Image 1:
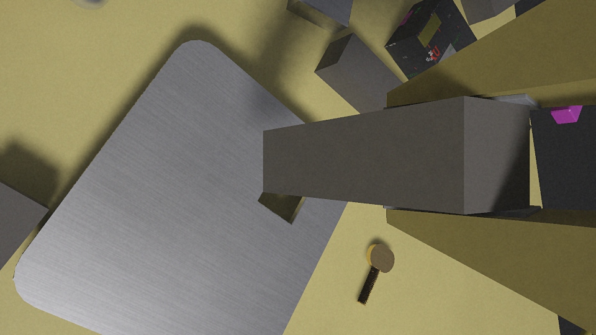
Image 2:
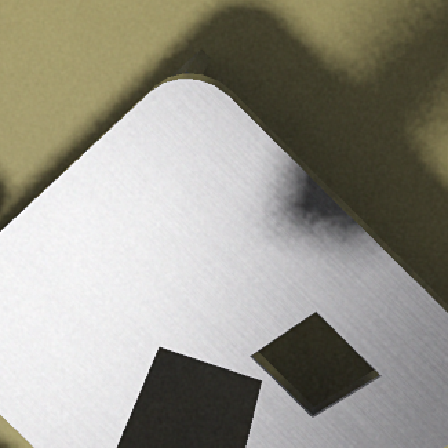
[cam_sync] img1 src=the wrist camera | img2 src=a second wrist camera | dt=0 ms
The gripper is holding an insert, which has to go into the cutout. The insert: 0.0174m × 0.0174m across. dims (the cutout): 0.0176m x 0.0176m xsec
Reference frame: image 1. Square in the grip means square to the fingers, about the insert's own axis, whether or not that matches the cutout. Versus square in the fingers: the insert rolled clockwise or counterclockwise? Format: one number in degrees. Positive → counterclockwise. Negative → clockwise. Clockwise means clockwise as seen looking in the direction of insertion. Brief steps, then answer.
Across its tip, its midline runs from (289, 132) to (289, 191)
Square in the fingers, that would run from (289, 132) to (289, 191)
So it's rolled about 0°
Final answer: 0
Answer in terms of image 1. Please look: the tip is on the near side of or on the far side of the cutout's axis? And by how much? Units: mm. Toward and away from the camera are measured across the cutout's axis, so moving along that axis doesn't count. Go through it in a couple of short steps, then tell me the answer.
Image 1: tip at (289, 161), cutout at (286, 193)
Image 2: tip at (200, 403), cutout at (314, 365)
Let g be the gap along the axis, d the offset away from image 1's camera, and s the offset downward in image 1
s ≈ -10.7 mm
In image 1 it looks 0.4 mm out along the axis: 0.51 g + 0.86 d + 0.06 s = 0.4
In image 2 it looks -17.2 mm across the axis (right is positive): 0.99 d - 0.13 s = -17.2
Solving: g = 33.7 mm, d = -18.8 mm
Final answer: 18.8 mm to the near side
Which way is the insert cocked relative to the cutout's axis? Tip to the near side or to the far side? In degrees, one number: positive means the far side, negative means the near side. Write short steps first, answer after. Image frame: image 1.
Tip at (289, 161)
50 mm back along its center line: (421, 158)
If it were straight, that would be at (423, 153)
The difference has a component of 2.3 px to the near side
At about 3.58 px/mm, that's 2.3 / 3.58 = 0.6 mm
Its tail end leans asin(0.6 / 50) = 1° that way, so its tip points to the far side
Final answer: 1
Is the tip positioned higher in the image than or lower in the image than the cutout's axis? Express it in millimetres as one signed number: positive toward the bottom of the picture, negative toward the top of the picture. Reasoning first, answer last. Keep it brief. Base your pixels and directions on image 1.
Tip at (289, 161), cutout at (286, 193)
Gap along the axis ≈ 33.6 mm
Pushed straight in, it lands at (242, 164)
Its miss has a component of 28.3 px toward the top of the picture
Scale that way ≈ 2.66 px/mm
Offset = 28.3 / 2.66 = 10.6 mm
Final answer: -10.6
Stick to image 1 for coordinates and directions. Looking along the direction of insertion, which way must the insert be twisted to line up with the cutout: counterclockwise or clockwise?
clockwise
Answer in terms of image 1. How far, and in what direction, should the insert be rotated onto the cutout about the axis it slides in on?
34 degrees clockwise
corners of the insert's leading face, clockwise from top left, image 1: (263, 130), (314, 133), (314, 190), (263, 192)
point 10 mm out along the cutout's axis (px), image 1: (300, 194)
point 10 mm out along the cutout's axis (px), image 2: (309, 398)
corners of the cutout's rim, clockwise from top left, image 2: (251, 356), (316, 312), (379, 375), (312, 416)
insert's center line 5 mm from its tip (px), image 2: (193, 423)
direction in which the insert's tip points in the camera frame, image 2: [0.33, -0.35, 0.87]
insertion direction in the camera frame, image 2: [0.32, -0.34, 0.88]
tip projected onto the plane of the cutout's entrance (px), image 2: (234, 293)
